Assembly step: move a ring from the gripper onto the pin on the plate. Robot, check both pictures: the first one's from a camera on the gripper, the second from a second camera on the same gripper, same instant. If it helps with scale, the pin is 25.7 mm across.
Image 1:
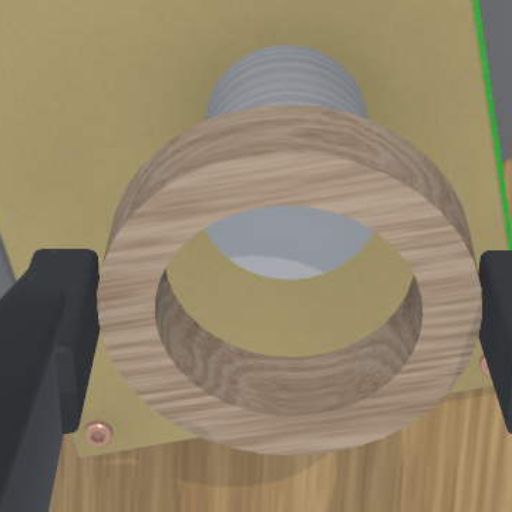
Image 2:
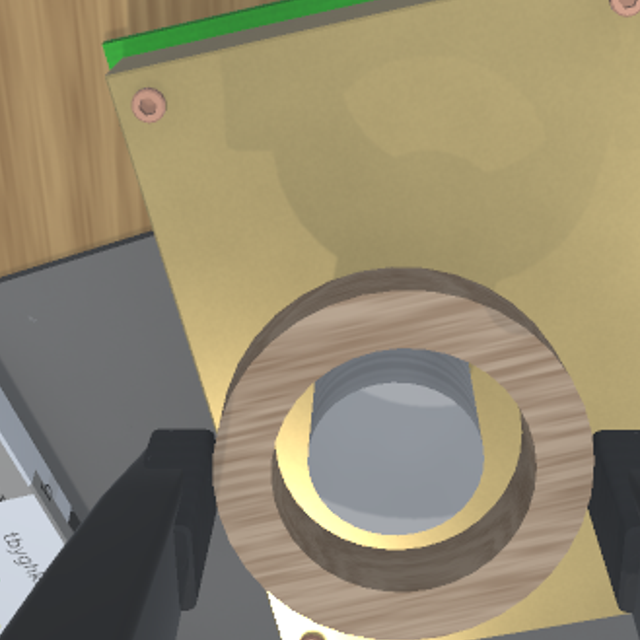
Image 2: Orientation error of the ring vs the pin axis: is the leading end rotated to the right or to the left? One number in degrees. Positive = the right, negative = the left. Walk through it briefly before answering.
Leading end at [398, 438]
10 mm back along its center line: [403, 468]
If it were straight, that would be at [400, 476]
The difference has a component of 3.2 px to the right
At about 7.63 px/mm, that's 3.2 / 7.63 = 0.4 mm
Its rear end leans asin(0.4 / 10) = 2° that way, so its leading end points to the left
So: -2
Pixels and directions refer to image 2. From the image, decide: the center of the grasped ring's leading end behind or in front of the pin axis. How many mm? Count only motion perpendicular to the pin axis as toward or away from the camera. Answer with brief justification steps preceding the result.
Image 2: leading end at [398, 438], pin at [395, 461]
Image 1: leading end at [289, 261], pin at [290, 199]
Let g be the gap along the axis, d the offset away from image 2's camera, and s the offset to the right in image 2
s ≈ 0.5 mm
In image 2 it looks -3.1 mm out along the axis: 0.51 g + 0.86 d = -3.1
In image 1 it looks 8.5 mm out along the axis: 0.45 g - 0.89 d - 0.02 s = 8.5
Solving: g = 5.4 mm, d = -6.8 mm
So: in front, 6.8 mm
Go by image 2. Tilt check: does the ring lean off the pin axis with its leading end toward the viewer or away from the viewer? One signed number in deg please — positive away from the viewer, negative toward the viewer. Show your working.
Leading end at [398, 438]
10 mm back along its center line: [403, 468]
If it were straight, that would be at [400, 476]
The difference has a component of 7.7 px toward the viewer
At about 6.57 px/mm, that's 7.7 / 6.57 = 1.2 mm
Its rear end leans asin(1.2 / 10) = 7° that way, so its leading end points away from the viewer
So: 7
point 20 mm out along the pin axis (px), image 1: [294, 271]
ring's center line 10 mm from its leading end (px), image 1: [288, 306]
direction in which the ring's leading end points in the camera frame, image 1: [0.05, -0.53, 0.85]
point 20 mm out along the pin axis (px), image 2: [398, 539]
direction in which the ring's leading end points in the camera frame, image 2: [-0.02, -0.31, 0.95]
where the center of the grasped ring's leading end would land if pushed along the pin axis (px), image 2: [397, 420]
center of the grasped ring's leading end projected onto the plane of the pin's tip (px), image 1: [288, 242]
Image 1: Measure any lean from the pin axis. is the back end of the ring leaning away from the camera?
yes
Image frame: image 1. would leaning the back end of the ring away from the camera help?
no
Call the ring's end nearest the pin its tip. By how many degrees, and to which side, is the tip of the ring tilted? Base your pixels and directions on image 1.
2° to the right
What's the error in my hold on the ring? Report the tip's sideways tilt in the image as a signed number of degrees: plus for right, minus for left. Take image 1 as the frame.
2°
